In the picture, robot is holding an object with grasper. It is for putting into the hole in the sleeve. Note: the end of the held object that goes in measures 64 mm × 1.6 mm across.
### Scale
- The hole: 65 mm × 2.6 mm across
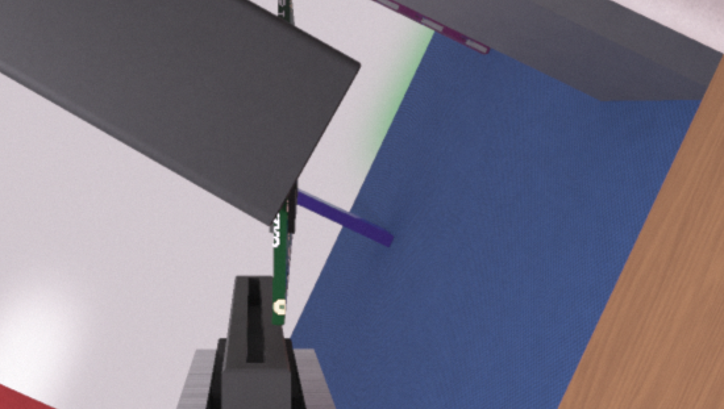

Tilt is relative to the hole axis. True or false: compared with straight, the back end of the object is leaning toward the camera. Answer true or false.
true
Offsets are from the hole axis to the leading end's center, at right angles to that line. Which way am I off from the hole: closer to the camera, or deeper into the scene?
Closer to the camera.
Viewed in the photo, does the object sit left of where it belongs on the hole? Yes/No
No
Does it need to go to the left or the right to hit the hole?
left
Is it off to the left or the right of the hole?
right
